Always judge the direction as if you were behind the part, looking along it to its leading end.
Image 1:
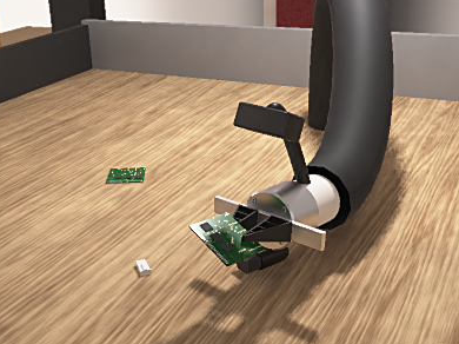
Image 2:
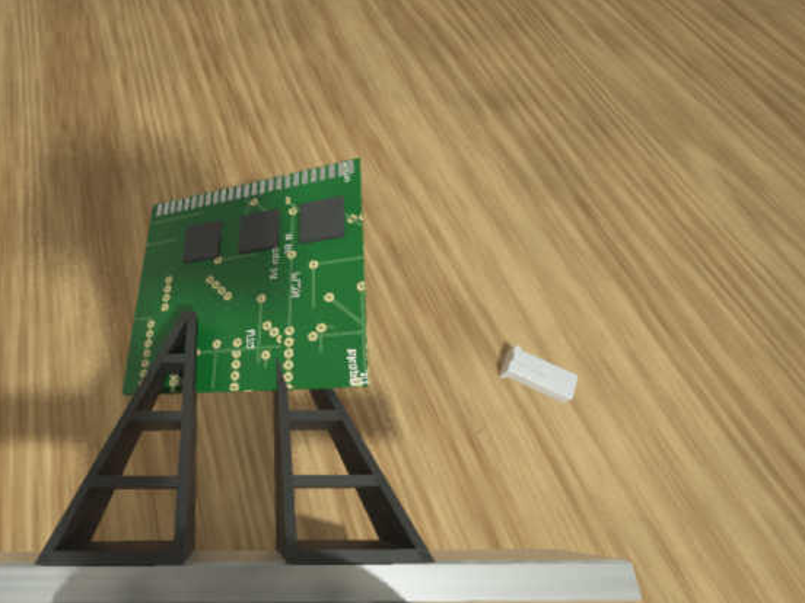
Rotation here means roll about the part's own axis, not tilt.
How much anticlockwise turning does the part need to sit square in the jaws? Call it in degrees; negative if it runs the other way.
-23
